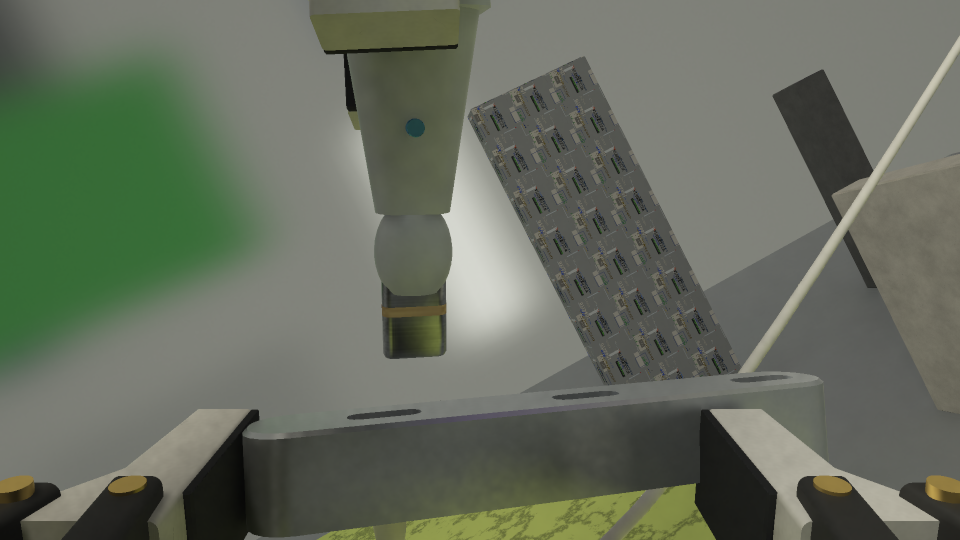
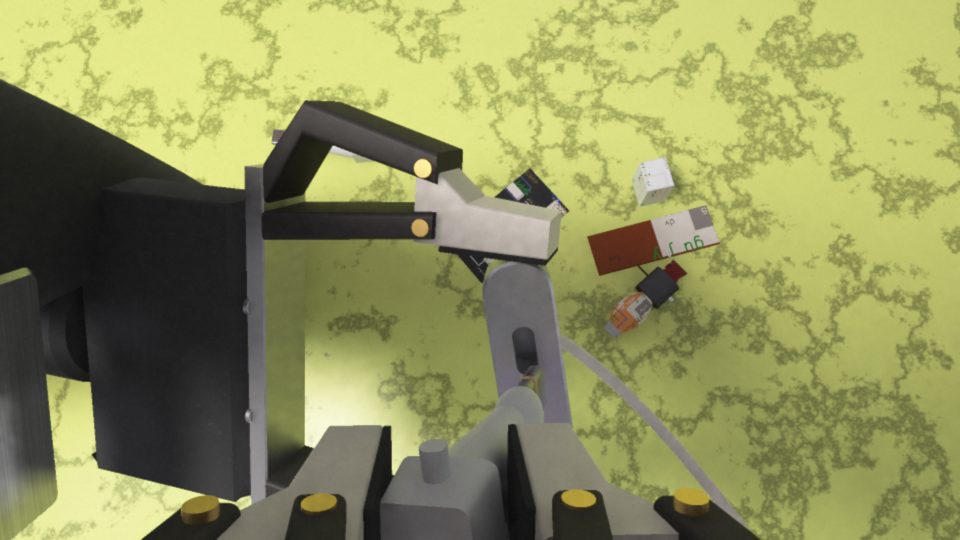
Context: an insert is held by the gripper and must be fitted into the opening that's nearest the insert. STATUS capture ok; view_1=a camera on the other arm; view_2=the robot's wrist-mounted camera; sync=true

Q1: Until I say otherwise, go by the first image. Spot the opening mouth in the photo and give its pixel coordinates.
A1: (384, 414)
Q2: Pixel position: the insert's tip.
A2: (414, 353)
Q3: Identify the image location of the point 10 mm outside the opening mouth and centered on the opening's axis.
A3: (381, 357)
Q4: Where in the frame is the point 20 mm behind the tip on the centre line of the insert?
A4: (413, 245)
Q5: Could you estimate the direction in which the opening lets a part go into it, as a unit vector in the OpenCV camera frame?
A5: [0.05, 1.00, -0.03]
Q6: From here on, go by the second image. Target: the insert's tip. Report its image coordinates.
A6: (537, 386)
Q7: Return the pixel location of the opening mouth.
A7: (525, 351)
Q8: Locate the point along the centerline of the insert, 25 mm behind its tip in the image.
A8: (510, 432)
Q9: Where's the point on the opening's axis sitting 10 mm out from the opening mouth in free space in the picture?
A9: (526, 363)
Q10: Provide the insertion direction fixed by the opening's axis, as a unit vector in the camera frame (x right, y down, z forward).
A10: [0.04, -0.19, 0.98]
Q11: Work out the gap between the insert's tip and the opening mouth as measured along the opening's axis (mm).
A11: 10.0
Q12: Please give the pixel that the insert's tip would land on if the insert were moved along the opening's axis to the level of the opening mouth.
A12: (535, 372)
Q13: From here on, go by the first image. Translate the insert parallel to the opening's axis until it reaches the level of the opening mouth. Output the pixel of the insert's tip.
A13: (417, 409)
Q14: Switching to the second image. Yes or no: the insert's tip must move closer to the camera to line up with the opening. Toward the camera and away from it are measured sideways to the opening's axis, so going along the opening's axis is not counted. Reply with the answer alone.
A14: yes
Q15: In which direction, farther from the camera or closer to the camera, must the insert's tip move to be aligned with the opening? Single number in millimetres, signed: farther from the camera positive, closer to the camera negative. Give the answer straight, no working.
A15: -6.0
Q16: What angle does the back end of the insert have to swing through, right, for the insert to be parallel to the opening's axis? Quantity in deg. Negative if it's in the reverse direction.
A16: +16
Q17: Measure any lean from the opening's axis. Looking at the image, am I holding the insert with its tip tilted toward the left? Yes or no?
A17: No
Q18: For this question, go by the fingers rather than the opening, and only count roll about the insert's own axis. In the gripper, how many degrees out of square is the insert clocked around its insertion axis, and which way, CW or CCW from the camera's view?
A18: 8° CCW
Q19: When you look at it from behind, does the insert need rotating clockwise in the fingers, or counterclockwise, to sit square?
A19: clockwise
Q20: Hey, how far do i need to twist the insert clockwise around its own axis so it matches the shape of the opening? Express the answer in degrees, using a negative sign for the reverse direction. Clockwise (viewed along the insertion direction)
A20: -2
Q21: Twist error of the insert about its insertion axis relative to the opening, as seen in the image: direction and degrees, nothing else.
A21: clockwise 2°
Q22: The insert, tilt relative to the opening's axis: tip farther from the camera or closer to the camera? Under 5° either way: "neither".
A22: neither
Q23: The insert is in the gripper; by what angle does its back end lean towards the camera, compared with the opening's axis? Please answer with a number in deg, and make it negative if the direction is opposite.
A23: -1
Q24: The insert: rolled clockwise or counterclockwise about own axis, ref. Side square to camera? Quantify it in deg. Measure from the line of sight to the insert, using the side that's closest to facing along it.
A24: 34° counterclockwise
